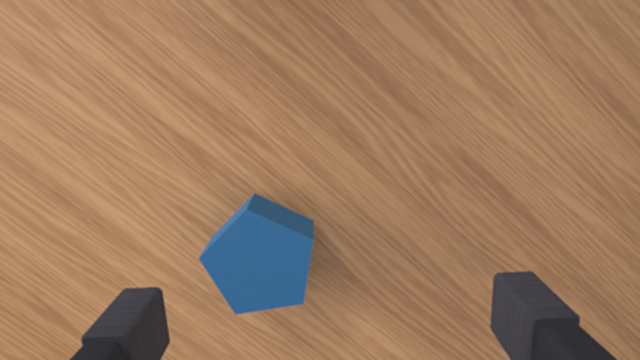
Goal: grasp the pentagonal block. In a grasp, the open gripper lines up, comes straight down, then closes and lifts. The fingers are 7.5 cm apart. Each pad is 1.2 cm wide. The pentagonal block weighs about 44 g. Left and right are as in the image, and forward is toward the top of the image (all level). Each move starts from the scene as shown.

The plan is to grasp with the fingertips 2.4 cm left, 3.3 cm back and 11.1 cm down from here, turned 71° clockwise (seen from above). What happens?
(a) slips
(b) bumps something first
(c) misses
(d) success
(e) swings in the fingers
d

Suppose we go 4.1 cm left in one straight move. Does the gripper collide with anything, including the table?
No.

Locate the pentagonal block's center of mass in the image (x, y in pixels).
[262, 254]
